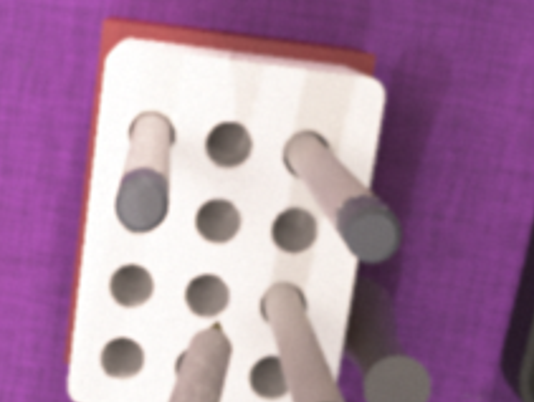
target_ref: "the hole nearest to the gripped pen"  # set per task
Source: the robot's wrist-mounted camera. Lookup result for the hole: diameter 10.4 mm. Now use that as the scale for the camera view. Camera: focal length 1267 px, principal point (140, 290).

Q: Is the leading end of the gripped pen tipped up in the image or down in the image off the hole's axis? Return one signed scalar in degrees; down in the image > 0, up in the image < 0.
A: 0
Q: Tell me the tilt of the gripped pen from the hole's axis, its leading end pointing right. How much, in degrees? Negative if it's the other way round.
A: 6
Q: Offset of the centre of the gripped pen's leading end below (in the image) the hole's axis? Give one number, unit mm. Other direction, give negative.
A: -1.6
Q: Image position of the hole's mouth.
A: (207, 296)
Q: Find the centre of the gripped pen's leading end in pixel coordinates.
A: (218, 322)
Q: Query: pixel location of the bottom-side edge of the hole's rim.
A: (207, 318)
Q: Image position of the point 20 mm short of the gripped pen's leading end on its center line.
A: (210, 349)
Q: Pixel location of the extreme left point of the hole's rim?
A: (184, 295)
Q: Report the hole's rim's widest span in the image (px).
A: 46
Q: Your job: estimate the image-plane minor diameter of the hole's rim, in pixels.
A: 44
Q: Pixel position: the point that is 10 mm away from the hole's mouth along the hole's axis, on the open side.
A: (209, 306)
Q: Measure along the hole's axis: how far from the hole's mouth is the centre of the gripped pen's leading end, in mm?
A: Unclear when looking along the axis: roughly 23 to 52 mm. A side view would help.
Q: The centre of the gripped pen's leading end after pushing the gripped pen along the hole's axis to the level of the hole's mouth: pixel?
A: (213, 289)
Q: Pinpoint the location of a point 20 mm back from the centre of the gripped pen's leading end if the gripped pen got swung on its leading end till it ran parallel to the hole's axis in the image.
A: (222, 349)
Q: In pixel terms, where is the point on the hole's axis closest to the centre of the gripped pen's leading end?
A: (211, 329)
